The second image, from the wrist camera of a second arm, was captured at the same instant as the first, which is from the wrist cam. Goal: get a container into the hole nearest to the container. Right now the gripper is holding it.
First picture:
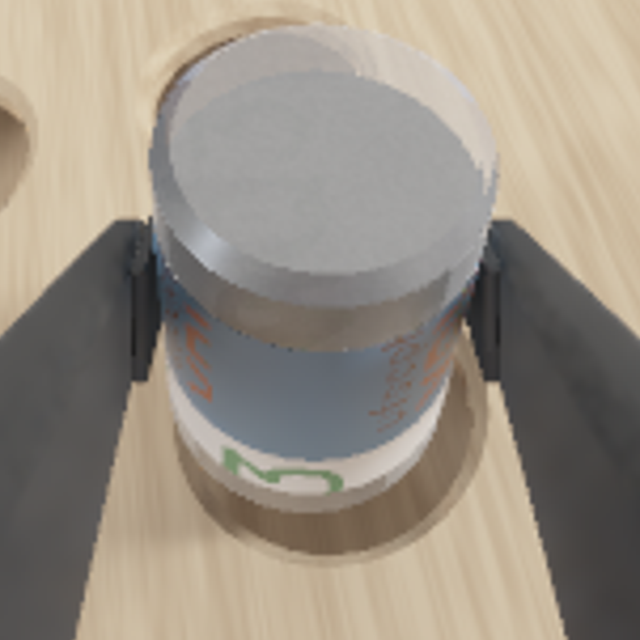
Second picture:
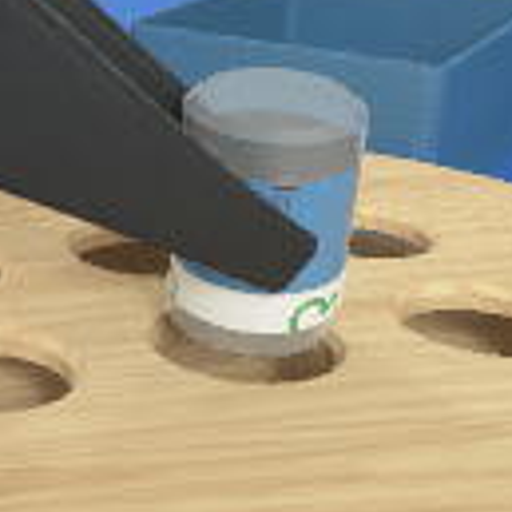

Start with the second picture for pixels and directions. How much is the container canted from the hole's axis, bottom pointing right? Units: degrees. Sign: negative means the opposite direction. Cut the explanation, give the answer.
-0.6
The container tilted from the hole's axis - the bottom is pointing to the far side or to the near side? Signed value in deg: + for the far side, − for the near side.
7.6
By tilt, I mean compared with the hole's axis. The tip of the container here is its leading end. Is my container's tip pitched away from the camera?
Yes.
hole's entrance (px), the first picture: (329, 400)
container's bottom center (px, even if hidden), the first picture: (305, 378)
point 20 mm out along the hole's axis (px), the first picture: (315, 312)
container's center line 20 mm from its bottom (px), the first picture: (312, 291)
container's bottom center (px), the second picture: (250, 319)
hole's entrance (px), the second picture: (246, 340)
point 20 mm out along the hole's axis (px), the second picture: (255, 245)
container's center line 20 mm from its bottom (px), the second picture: (260, 229)
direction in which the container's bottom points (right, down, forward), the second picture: [0.01, 0.86, 0.51]
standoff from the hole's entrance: 3 mm
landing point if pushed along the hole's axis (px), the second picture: (248, 334)
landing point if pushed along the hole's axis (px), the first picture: (307, 392)
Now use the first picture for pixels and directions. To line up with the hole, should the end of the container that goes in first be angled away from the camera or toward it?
toward
